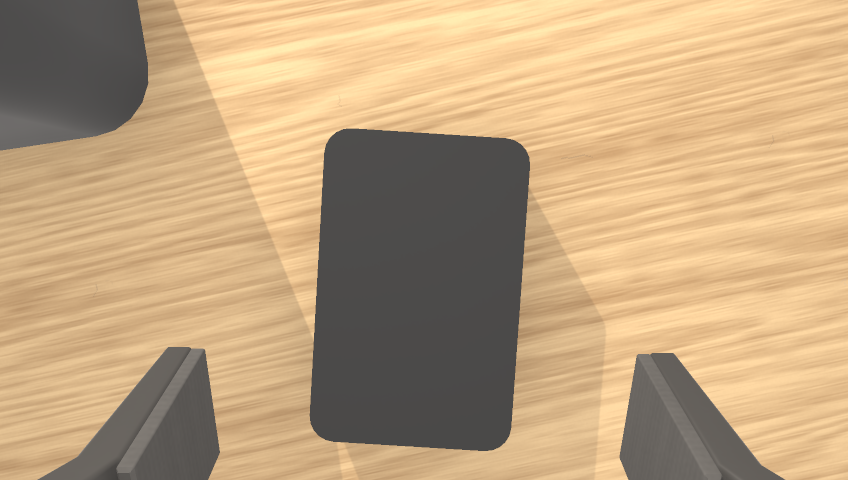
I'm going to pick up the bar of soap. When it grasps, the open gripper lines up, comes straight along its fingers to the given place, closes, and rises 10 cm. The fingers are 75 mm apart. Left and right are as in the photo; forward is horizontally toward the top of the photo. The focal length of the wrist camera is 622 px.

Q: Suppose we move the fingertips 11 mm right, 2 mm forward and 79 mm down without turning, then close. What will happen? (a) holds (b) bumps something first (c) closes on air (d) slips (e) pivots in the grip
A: b
